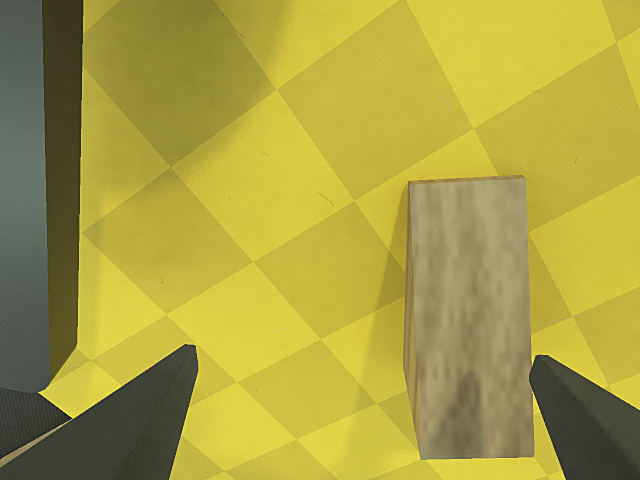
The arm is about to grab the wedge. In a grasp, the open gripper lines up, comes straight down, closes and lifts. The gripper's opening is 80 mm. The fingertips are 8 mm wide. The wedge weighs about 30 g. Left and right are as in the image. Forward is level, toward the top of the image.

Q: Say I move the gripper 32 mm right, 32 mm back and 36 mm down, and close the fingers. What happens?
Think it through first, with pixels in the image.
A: Open fingertips: [328, 353] and [563, 360]
Their height above the table: 7 mm
Way in: clear.
The fingers overlap it by 29 mm from their tips.
Width at the pads: 32 mm
Once gripped, the pads press on it head-on.
Weight: about 30 g
Center of mass: [462, 333], 16 mm horizontally from the middle of where it's gripped
The pads can hold that.
Answer: It's held firmly, and lifts cleanly.
